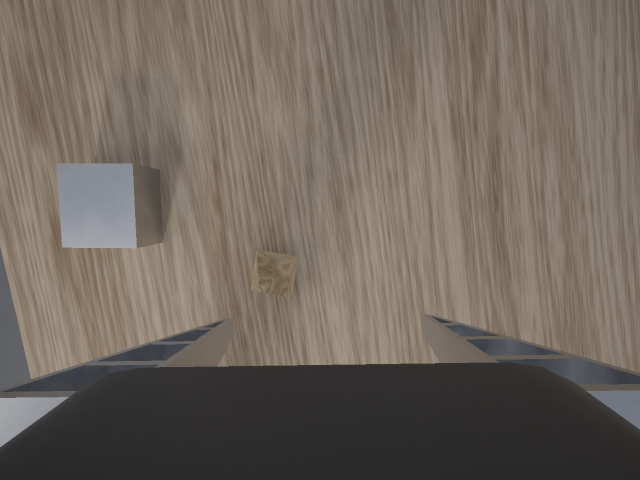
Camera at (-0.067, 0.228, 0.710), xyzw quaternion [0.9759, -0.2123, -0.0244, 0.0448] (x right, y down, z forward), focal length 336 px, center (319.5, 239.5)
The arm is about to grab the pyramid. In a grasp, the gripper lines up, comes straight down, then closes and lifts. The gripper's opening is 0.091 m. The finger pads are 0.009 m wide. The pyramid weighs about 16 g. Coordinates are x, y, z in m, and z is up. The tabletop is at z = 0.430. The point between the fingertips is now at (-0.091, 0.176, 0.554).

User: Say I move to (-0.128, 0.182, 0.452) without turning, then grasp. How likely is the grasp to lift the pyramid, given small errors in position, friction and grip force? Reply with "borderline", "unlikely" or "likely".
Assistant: likely

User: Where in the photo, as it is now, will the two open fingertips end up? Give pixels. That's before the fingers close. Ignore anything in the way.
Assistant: (225, 293) and (340, 290)

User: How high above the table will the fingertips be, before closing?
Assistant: 0.022 m

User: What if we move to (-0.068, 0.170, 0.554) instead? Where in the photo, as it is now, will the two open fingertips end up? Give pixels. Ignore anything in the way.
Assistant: (282, 319) and (473, 316)

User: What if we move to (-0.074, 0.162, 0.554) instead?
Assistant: (277, 338) and (468, 335)

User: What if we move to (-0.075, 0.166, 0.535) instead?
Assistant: (279, 319) and (449, 315)

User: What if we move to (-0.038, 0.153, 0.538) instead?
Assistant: (352, 315) and (528, 312)

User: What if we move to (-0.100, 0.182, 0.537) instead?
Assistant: (223, 312) and (394, 309)

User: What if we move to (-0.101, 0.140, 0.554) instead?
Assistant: (248, 399) and (434, 397)

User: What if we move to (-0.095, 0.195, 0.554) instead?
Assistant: (210, 295) and (400, 291)

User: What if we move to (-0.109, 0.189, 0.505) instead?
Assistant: (221, 293) and (366, 290)
